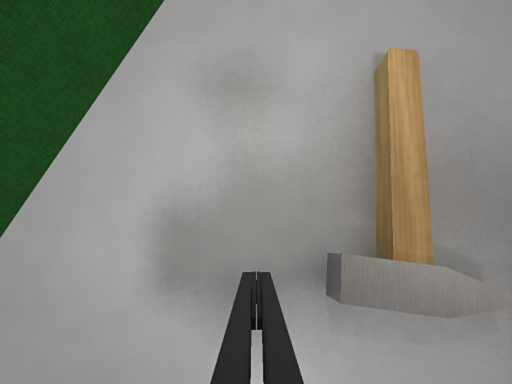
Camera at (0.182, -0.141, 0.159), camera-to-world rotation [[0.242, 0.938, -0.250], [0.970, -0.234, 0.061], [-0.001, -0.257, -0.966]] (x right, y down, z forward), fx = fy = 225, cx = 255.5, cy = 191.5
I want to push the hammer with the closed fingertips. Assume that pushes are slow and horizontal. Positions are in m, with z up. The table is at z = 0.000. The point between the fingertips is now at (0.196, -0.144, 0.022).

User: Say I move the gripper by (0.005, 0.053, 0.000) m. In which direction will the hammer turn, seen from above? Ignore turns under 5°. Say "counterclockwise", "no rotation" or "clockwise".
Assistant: no rotation

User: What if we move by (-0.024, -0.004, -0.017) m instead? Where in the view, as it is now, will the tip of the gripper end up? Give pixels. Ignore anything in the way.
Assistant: (241, 238)

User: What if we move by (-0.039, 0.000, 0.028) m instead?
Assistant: (237, 202)
